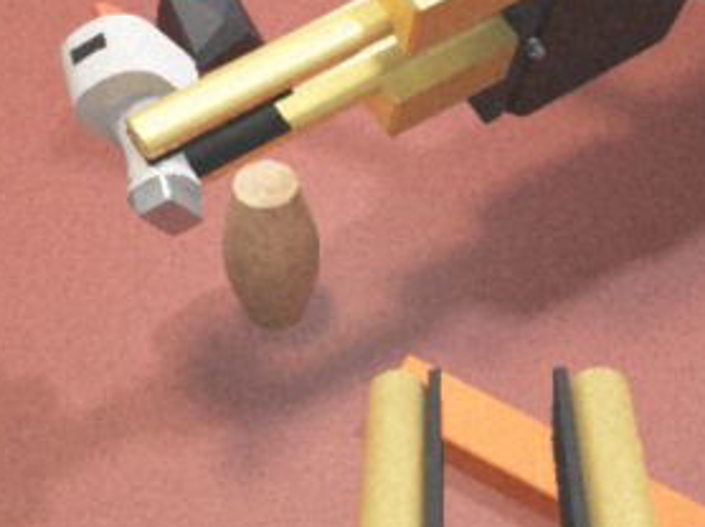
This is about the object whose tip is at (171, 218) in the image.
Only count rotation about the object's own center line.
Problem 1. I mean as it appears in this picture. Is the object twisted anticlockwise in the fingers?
yes
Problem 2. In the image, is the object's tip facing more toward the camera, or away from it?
toward
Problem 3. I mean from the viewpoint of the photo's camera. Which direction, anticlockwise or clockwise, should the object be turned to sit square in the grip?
clockwise
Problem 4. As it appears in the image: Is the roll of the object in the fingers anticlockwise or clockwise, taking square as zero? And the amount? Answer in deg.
anticlockwise, 29°
